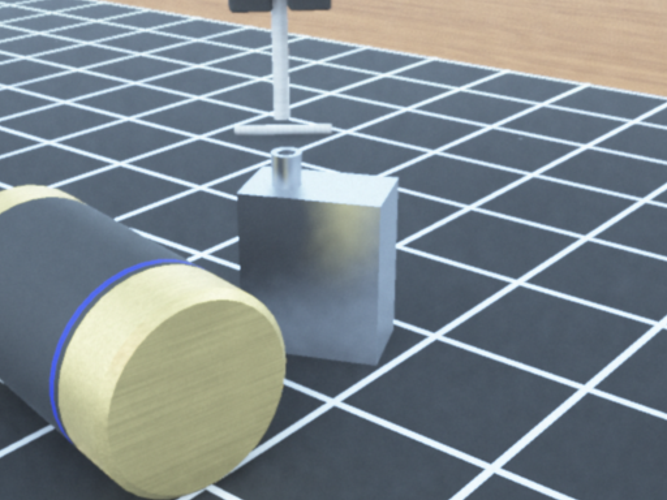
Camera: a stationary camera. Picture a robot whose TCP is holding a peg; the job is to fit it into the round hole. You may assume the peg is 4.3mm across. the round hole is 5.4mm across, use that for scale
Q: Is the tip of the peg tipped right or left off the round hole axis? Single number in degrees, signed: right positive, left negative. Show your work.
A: Tip at (282, 118)
30 mm back along its center line: (279, 4)
If it were straight, that would be at (280, 6)
The difference has a component of 1.0 px left
At about 3.82 px/mm, that's 1.0 / 3.82 = 0.3 mm
Its rear end leans asin(0.3 / 30) = 1° that way, so its tip points right
So: 1

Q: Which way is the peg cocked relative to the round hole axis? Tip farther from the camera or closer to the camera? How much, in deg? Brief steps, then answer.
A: Tip at (282, 118)
30 mm back along its center line: (279, 4)
If it were straight, that would be at (280, 6)
The difference has a component of 2.2 px farther from the camera
At about 0.73 px/mm, that's 2.2 / 0.73 = 3.0 mm
Its rear end leans asin(3.0 / 30) = 6° that way, so its tip points closer to the camera
So: closer, 6 deg

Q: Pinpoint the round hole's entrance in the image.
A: (286, 152)

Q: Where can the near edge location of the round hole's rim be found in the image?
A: (286, 155)

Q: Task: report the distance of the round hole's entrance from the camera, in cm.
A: 30.2 cm

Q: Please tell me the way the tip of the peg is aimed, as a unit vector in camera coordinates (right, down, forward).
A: [0.02, 0.94, 0.34]

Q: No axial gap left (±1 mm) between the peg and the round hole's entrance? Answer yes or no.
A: no

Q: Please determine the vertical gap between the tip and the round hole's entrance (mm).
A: 9.4 mm

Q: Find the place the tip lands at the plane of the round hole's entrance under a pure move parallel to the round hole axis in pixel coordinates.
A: (282, 151)

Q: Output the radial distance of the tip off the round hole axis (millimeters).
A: 1.2 mm
